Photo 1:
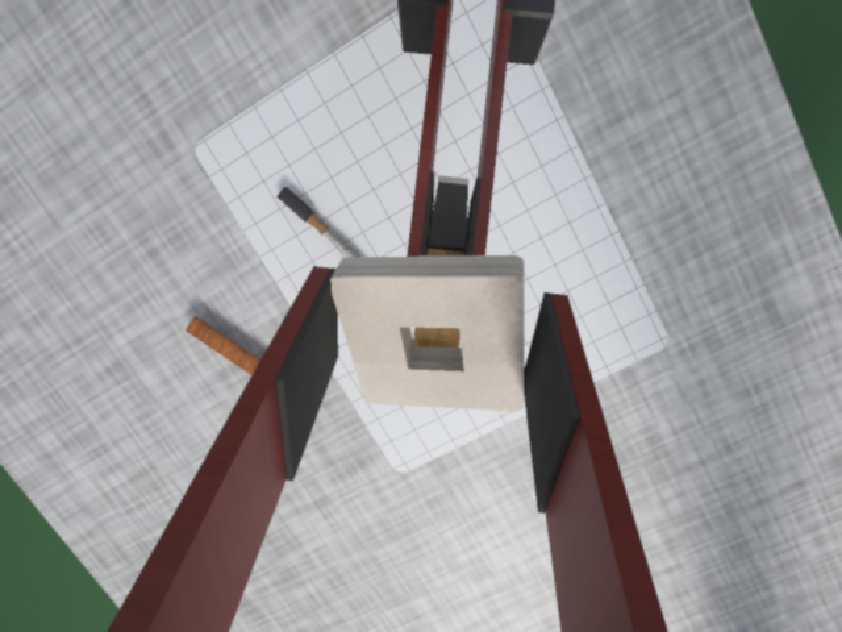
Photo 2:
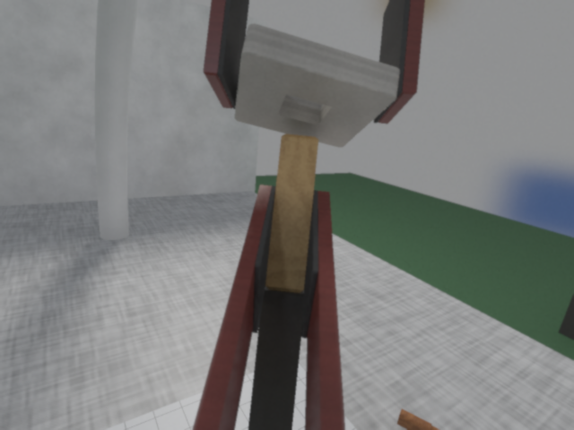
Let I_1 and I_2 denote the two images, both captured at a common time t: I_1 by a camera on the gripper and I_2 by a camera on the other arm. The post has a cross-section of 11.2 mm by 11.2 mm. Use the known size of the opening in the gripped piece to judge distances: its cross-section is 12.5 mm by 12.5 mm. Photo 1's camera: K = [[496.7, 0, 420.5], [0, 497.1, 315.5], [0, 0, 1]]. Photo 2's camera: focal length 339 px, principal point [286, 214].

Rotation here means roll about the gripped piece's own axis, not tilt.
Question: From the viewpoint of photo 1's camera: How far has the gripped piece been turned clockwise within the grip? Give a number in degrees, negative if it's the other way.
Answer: -11
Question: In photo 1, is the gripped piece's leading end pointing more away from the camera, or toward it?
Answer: Away
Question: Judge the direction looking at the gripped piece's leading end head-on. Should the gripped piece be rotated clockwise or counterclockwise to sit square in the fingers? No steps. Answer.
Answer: Counterclockwise
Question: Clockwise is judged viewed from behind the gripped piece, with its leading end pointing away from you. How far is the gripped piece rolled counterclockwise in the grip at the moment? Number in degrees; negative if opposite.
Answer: +11
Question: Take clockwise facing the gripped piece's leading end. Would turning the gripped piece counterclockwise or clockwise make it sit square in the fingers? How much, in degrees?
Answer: Counterclockwise, 11 deg
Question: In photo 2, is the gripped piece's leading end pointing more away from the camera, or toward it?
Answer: Toward
